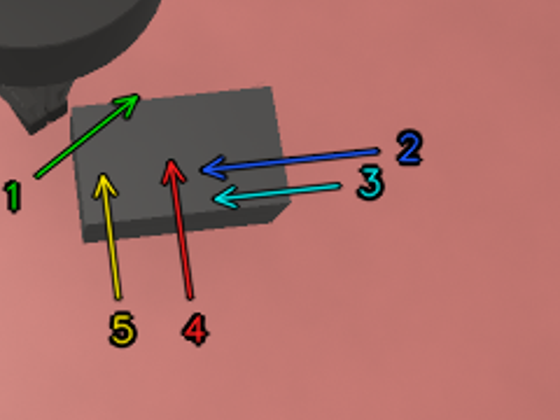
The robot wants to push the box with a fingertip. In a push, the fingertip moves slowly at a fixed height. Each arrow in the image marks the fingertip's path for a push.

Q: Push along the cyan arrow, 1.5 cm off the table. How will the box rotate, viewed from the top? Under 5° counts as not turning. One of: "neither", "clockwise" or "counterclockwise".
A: clockwise
